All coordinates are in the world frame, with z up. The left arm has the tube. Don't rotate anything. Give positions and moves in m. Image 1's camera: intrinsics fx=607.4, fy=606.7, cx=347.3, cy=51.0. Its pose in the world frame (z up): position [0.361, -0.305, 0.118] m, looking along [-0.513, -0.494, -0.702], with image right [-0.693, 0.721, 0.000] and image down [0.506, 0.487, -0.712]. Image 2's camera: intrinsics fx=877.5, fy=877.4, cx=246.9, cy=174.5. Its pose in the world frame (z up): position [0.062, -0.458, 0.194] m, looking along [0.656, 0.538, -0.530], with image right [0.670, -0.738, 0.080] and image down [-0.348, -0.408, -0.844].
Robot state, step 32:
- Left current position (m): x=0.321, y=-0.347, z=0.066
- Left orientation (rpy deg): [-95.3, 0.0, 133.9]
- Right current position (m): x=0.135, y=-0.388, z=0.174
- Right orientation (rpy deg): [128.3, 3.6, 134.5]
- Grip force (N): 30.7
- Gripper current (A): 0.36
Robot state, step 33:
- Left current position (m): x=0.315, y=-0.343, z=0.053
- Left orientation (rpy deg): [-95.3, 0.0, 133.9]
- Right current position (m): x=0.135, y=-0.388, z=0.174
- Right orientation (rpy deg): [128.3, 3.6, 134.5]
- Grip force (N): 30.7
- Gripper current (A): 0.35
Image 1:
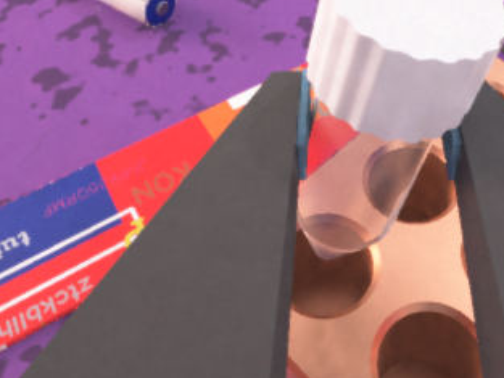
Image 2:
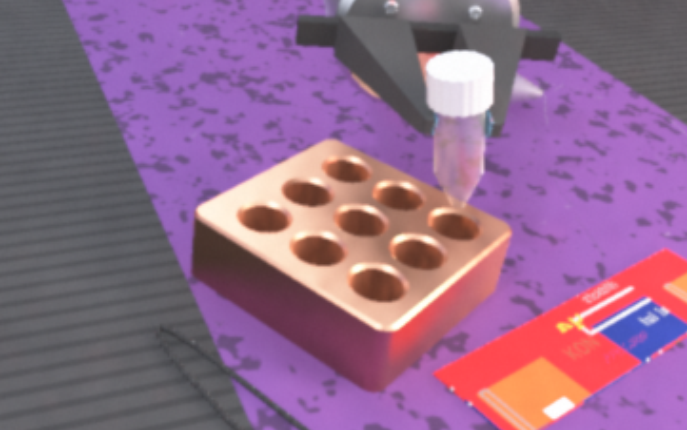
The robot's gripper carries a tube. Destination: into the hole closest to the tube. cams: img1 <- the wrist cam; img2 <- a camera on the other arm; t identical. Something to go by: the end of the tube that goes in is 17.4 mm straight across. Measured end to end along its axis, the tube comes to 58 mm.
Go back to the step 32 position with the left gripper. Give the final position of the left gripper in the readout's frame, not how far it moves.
x=0.321, y=-0.347, z=0.066
